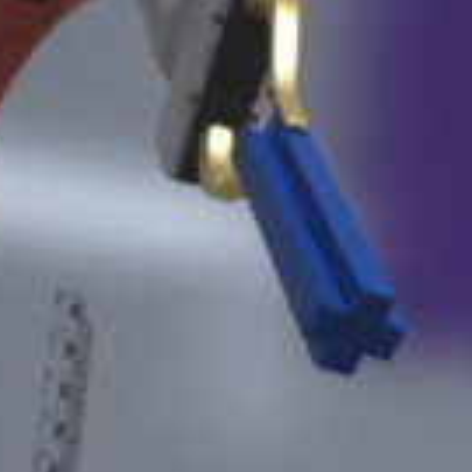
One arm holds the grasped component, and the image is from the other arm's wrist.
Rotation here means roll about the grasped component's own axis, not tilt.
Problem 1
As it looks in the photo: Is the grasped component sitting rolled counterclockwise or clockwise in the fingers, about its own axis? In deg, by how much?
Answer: clockwise, 6.8 deg

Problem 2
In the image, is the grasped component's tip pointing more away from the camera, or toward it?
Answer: toward
